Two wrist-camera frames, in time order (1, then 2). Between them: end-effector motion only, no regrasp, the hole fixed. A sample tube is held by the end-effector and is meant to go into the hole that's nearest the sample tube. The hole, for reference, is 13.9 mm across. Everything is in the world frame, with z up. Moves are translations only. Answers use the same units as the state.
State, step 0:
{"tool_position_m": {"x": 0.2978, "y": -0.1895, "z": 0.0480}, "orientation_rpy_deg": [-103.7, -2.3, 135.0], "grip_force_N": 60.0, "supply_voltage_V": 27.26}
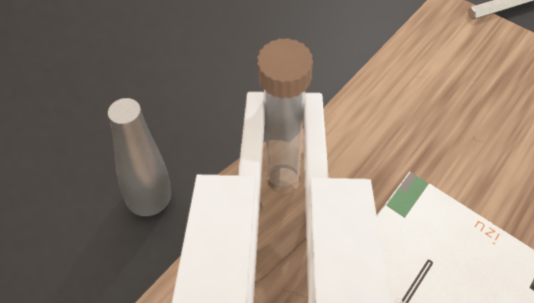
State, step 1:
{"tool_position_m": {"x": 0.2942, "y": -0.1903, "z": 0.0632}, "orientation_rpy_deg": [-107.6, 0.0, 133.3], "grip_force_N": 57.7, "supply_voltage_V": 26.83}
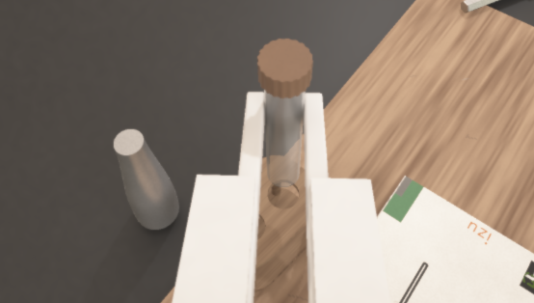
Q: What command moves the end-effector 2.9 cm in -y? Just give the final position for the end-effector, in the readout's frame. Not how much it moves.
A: {"x": 0.2942, "y": -0.2193, "z": 0.0632}
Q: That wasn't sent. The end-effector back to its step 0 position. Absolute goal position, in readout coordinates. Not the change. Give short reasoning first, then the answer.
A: Now at {"x": 0.2942, "y": -0.1903, "z": 0.0632}
Move by {"x": 0.0036, "y": 0.0008, "z": -0.0152}
x: 0.2942 + 0.0036 = 0.2978
y: -0.1903 + 0.0008 = -0.1895
z: 0.0632 - 0.0152 = 0.0480
Answer: {"x": 0.2978, "y": -0.1895, "z": 0.0480}
